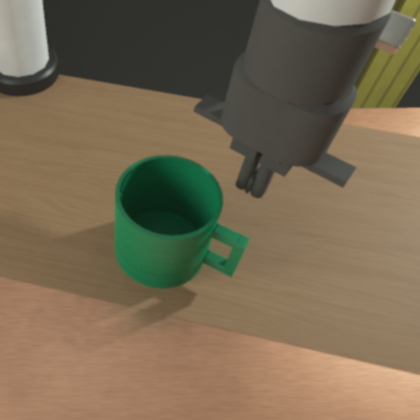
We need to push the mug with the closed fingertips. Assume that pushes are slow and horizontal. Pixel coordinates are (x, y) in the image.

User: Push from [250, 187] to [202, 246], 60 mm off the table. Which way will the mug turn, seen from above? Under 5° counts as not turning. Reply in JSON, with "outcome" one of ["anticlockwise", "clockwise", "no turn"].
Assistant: {"outcome": "clockwise"}
